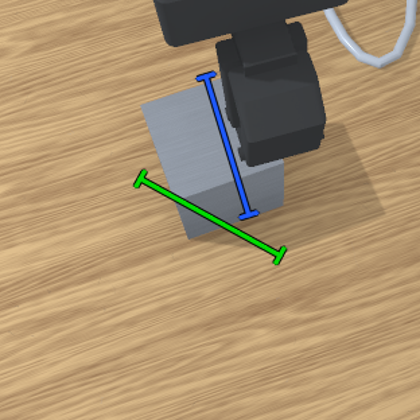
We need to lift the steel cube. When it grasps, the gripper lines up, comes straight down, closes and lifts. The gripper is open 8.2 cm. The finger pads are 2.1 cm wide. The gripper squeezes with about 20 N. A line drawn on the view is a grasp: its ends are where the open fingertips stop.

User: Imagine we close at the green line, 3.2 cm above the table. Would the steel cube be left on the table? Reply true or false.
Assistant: true
